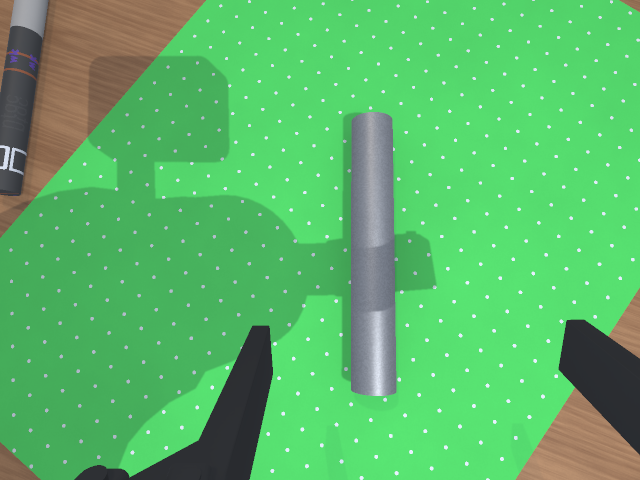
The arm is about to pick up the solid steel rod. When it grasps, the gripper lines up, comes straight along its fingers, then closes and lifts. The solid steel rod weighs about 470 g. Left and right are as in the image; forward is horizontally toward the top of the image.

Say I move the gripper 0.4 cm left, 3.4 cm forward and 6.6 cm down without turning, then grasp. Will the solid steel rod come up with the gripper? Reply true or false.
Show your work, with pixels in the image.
Open fingertips: (285, 258) and (464, 254)
Their height above the table: 3.4 cm
Way in: clear.
Between the pads: nothing. They close 0.8 cm short of it.
Answer: false
